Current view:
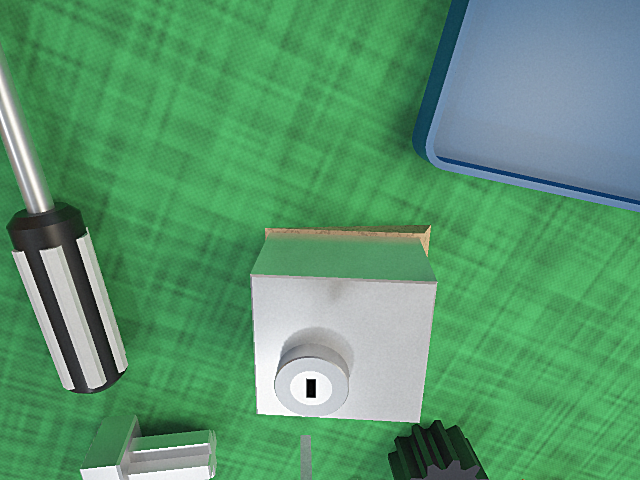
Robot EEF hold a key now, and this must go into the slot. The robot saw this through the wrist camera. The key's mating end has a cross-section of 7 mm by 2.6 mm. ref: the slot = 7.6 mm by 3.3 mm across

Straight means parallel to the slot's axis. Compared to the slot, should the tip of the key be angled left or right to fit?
Right.
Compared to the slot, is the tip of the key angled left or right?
Left.
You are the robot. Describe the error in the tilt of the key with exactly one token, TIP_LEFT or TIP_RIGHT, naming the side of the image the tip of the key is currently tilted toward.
TIP_LEFT
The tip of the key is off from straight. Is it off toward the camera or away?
away
